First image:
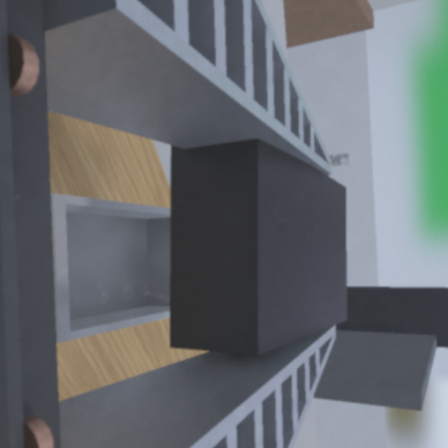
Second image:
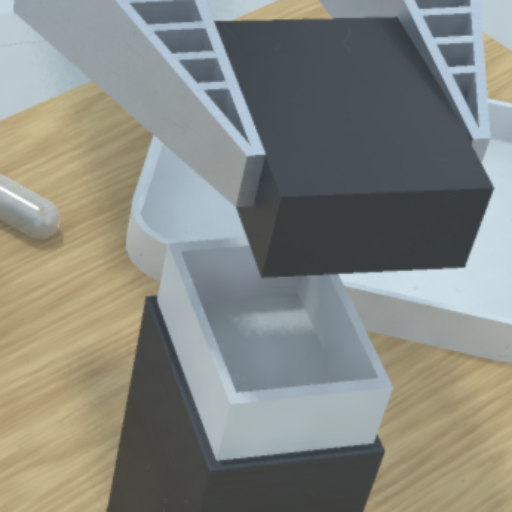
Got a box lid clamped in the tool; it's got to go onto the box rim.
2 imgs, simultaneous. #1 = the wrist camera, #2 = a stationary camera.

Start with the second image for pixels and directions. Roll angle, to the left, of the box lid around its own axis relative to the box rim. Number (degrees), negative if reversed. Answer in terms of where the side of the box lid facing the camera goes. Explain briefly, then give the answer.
Across its leading end, its midline runs from [227, 185] to [420, 177]
Matched to the box rim, that would run from [228, 189] to [418, 174]
So it's rolled about 3° to the left
Answer: 3
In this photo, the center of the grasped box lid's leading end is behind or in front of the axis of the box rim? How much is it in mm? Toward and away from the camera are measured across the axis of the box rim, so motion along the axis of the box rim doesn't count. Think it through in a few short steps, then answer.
The second image: leading end at [324, 181], box rim at [276, 312]
The first image: leading end at [242, 251], box rim at [136, 264]
Let g be the gap along the axis, d the offset away from the second image's camera, and s the offset to the right in the second image
s ≈ 3.0 mm
In the second image it looks 31.4 mm out along the axis: 0.74 g + 0.68 d = 31.4
In the first image it looks 28.5 mm out along the axis: 0.7 g - 0.64 d + 0.32 s = 28.5
Solving: g = 40.9 mm, d = 1.7 mm
Answer: 1.7 mm behind
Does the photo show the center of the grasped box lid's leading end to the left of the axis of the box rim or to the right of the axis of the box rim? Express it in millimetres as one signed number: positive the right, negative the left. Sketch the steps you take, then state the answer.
Leading end at [324, 181], box rim at [276, 312]
Gap along the axis ≈ 41.0 mm
Pushed straight on, it lands at [289, 310]
Its miss has a component of 12.3 px to the right
Scale that way ≈ 4.11 px/mm
Offset = 12.3 / 4.11 = 3.0 mm
Answer: 3.0
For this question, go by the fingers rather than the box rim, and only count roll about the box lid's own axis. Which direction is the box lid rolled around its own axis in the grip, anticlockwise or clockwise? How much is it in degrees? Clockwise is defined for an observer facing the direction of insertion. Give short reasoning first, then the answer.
Across its leading end, its midline runs from [227, 185] to [420, 177]
Square in the fingers, that would run from [228, 189] to [418, 174]
So it's rolled about 3° clockwise
Answer: 3° clockwise
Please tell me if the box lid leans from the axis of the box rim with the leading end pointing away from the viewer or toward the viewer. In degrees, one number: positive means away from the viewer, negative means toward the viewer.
0
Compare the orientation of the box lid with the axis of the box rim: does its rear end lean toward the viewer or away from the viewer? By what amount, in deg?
0°
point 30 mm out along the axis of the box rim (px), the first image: [211, 263]
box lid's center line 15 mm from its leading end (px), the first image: [288, 249]
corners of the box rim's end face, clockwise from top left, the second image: [167, 243], [317, 230], [393, 387], [230, 404]
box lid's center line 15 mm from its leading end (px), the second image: [339, 129]
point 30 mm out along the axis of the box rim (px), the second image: [300, 220]
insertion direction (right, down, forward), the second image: [-0.08, 0.69, 0.72]
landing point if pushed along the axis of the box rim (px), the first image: [135, 253]
